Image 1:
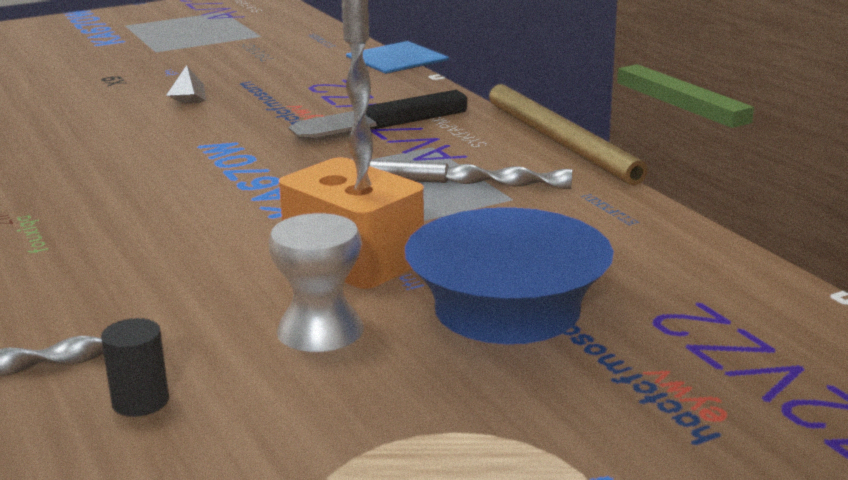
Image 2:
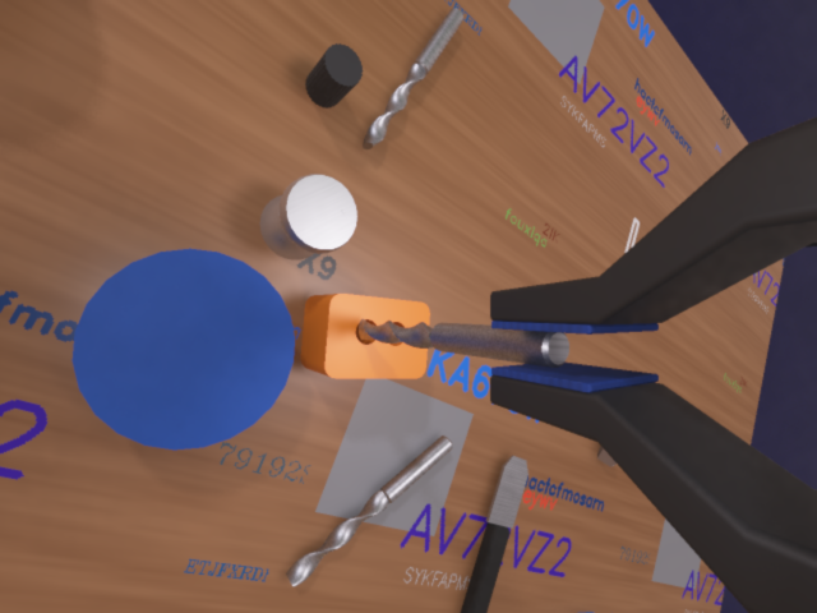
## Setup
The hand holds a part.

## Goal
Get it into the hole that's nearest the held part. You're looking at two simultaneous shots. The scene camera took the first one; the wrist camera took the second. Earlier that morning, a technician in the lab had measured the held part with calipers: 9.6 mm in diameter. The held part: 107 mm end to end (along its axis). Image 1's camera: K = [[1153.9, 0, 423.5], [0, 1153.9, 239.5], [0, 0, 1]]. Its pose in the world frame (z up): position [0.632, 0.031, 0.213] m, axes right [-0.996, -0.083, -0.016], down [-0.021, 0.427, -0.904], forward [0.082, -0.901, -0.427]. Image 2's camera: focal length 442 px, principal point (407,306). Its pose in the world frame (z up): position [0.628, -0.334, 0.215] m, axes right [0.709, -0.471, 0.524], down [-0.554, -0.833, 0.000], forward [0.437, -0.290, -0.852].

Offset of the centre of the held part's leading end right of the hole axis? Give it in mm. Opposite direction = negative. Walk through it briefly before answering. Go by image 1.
Leading end at (362,186), hole at (358,189)
Gap along the axis ≈ 2.8 mm
Pushed straight in, it lands at (362,193)
Its miss has a component of 3.9 px right
Scale that way ≈ 2.5 px/mm
Offset = 3.9 / 2.5 = 1.6 mm
So: 1.6
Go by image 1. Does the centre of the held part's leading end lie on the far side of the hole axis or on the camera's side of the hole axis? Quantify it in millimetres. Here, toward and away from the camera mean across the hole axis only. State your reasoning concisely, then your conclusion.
Image 1: leading end at (362,186), hole at (358,189)
Image 2: leading end at (362,329), hole at (367,332)
Let g be the gap along the axis, d the offset away from image 1's camera, and s the offset to the right in image 1
s ≈ 1.6 mm
In image 1 it looks 1.3 mm out along the axis: 0.92 g + 0.39 d = 1.3
In image 2 it looks -1.1 mm across the axis (down is positive): 0.65 d + 0.76 s = -1.1
Solving: g = 2.9 mm, d = -3.6 mm
So: 3.6 mm to the camera's side
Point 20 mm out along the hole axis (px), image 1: (356,143)
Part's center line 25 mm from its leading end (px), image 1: (360,127)
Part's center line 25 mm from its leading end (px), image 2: (390,331)
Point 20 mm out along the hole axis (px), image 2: (388,334)
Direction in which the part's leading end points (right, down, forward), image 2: [-0.52, 0.00, 0.85]
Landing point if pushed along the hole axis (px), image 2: (360,328)
